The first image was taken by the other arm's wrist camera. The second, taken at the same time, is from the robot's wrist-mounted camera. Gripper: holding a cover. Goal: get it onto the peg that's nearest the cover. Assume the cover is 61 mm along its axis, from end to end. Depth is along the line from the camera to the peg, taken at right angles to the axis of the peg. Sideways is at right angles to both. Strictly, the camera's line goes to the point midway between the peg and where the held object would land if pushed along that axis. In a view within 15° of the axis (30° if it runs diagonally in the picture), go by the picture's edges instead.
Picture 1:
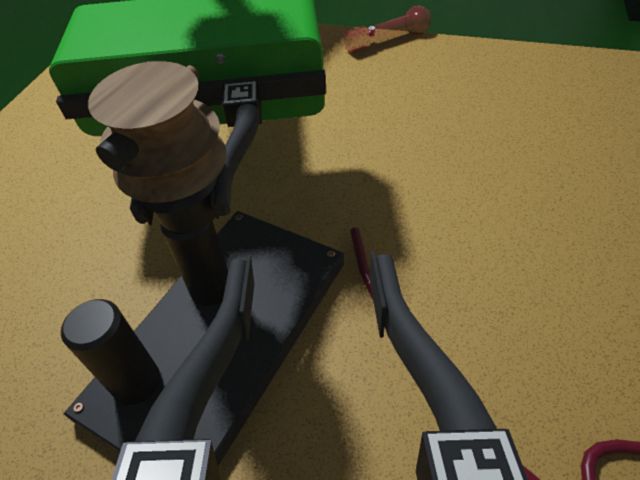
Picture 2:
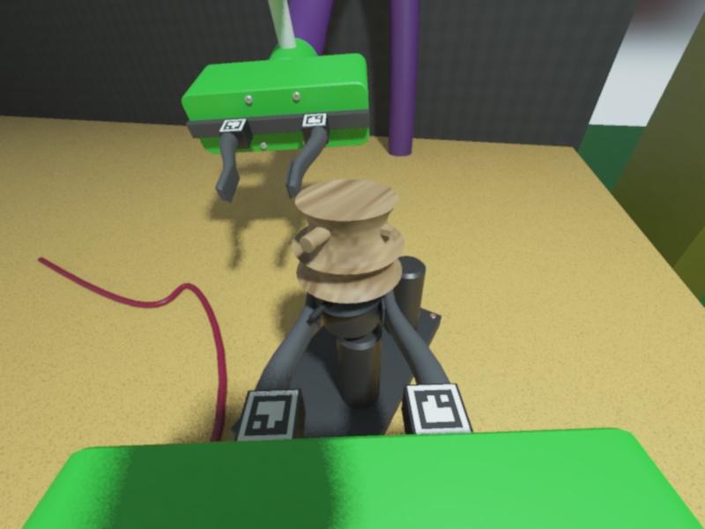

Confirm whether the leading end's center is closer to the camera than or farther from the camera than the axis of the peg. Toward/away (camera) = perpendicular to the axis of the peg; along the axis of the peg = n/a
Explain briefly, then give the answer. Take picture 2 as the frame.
Picture 2: leading end at [350, 316], peg at [358, 328]
Picture 1: leading end at [189, 209], peg at [184, 218]
Let g be the gap along the axis, d the offset away from picture 2's camera, and s the offset to the right in picture 2
s ≈ -3.9 mm
In picture 2 it looks 5.5 mm out along the axis: 0.66 g + 0.75 d + 0.01 s = 5.5
In picture 1 it looks 3.0 mm out along the axis: 0.71 g - 0.67 d + 0.24 s = 3.0
Solving: g = 6.8 mm, d = 1.4 mm
So: farther

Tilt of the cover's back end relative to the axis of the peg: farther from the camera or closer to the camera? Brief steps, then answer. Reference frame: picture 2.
Leading end at [350, 316]
50 mm back along its center line: [347, 224]
If it were straight, that would be at [346, 225]
The difference has a component of 1.8 px farther from the camera
At about 1.29 px/mm, that's 1.8 / 1.29 = 1.4 mm
Its back end leans asin(1.4 / 50) = 2° that way, so its leading end points closer to the camera
So: farther

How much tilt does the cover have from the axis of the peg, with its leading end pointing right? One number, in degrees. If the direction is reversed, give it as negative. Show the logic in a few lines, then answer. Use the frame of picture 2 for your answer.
Leading end at [350, 316]
50 mm back along its center line: [347, 224]
If it were straight, that would be at [346, 225]
The difference has a component of 1.4 px right
At about 2.59 px/mm, that's 1.4 / 2.59 = 0.5 mm
Its back end leans asin(0.5 / 50) = 1° that way, so its leading end points left
So: -1

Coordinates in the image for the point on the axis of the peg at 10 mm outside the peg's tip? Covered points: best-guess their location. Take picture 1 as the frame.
[178, 202]

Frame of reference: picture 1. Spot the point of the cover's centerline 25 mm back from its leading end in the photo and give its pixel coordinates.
[173, 168]

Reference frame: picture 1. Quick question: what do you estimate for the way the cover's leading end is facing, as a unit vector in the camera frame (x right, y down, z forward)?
[0.06, 0.62, 0.79]

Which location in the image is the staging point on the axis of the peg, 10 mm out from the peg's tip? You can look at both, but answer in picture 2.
[358, 313]

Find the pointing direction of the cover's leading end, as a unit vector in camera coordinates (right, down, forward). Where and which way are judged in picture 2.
[0.02, 0.82, 0.58]

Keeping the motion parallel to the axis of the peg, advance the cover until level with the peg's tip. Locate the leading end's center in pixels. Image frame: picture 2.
[351, 326]

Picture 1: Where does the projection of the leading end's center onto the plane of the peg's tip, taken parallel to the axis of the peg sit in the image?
[192, 219]
